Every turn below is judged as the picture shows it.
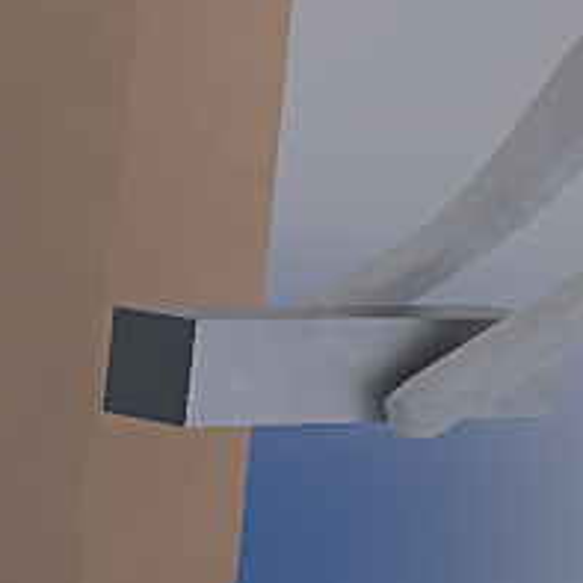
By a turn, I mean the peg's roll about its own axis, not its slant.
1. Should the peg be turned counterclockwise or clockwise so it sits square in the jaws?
Clockwise
